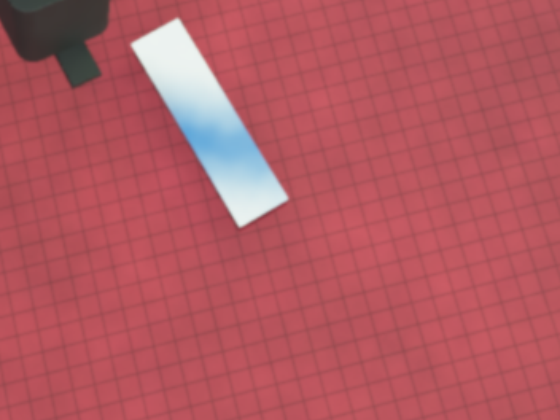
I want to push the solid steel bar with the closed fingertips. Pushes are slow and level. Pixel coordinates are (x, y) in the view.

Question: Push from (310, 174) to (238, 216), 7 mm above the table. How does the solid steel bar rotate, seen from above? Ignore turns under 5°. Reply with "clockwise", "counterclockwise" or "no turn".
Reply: clockwise
